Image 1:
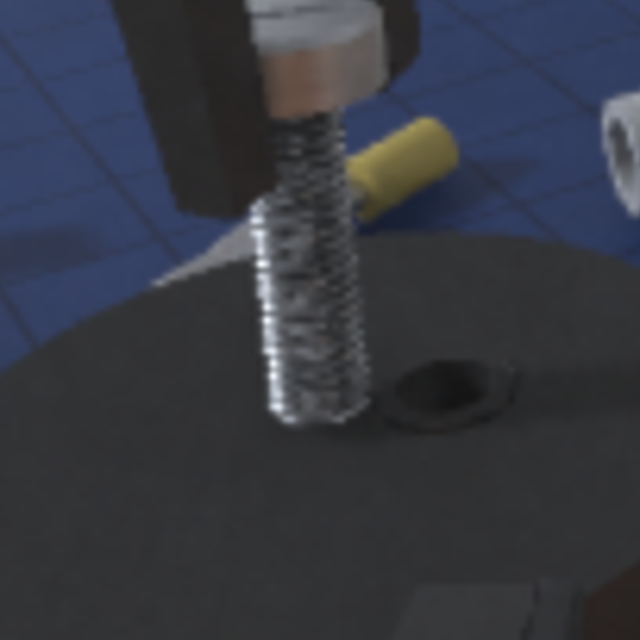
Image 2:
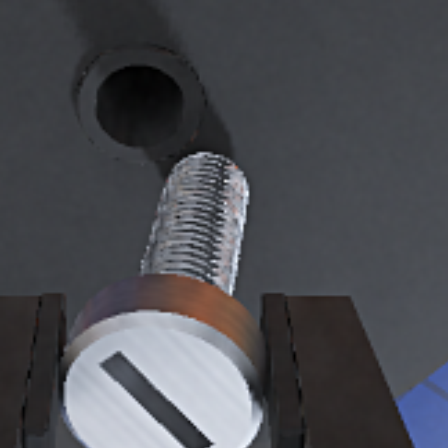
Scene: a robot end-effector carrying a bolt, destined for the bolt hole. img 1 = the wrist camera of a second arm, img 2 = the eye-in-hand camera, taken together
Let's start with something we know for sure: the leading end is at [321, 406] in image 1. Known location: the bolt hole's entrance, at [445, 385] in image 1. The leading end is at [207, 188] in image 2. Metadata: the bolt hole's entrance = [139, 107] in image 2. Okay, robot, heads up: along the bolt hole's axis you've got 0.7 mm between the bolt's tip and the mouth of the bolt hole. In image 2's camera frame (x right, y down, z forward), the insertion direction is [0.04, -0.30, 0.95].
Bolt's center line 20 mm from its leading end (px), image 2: [187, 274]
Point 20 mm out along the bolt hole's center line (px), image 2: [128, 185]
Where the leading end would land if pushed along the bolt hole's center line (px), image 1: [322, 411]
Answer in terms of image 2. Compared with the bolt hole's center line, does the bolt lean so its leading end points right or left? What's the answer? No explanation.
Right
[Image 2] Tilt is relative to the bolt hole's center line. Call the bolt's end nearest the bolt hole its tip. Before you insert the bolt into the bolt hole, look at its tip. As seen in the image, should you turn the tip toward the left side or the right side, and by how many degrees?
The left side, 5 degrees
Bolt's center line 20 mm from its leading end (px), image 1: [304, 230]
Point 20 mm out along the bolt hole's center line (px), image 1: [422, 218]
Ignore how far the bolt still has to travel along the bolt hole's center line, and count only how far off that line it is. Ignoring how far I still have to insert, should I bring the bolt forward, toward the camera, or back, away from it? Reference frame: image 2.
I should bring it forward.
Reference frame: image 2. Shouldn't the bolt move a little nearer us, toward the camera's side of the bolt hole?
Yes
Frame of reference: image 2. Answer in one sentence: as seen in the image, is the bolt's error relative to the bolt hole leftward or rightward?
Its error is rightward.
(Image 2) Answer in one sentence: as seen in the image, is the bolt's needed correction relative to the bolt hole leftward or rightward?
Its needed correction is leftward.
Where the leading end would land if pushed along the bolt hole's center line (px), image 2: [207, 185]
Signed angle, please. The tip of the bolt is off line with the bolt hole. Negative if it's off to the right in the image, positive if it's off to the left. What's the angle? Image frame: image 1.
3°
